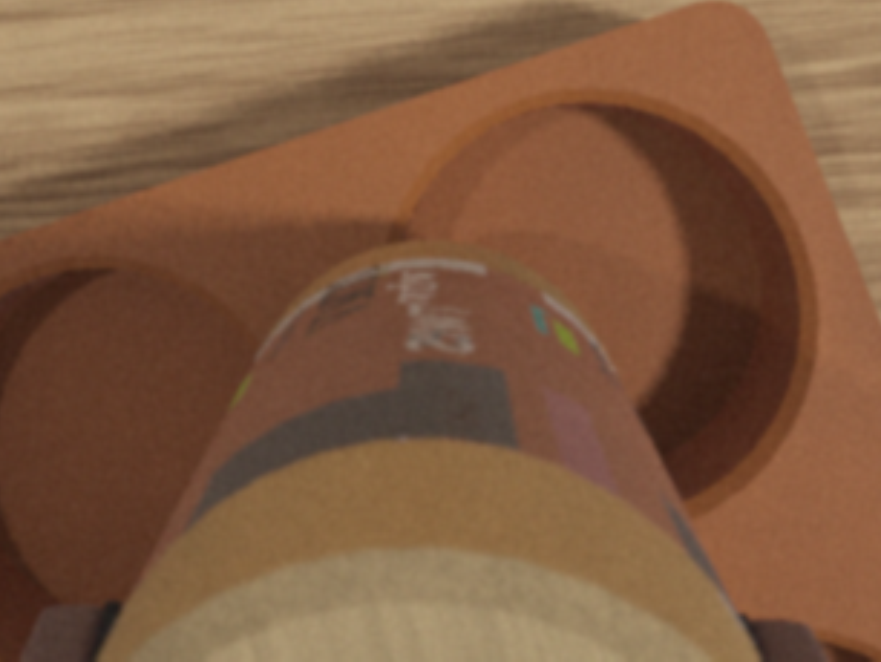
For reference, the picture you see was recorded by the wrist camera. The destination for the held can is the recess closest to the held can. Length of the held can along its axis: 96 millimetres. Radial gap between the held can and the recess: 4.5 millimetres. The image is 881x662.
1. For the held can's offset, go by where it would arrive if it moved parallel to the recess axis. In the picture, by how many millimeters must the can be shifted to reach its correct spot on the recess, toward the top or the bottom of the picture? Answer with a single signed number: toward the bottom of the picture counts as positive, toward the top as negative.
-14.1 mm
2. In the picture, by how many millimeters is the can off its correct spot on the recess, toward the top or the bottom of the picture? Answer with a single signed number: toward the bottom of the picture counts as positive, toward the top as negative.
+14.1 mm
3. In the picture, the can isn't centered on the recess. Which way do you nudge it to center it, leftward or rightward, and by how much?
Rightward, 23.2 mm
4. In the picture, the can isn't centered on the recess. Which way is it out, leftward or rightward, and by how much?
Leftward, 23.2 mm
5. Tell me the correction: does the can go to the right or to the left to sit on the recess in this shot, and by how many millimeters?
To the right, 23.2 millimeters
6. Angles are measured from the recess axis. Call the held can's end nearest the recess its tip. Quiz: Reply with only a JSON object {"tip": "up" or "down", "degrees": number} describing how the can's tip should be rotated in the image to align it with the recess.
{"tip": "down", "degrees": 6}
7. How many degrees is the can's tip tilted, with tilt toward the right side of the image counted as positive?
-2°
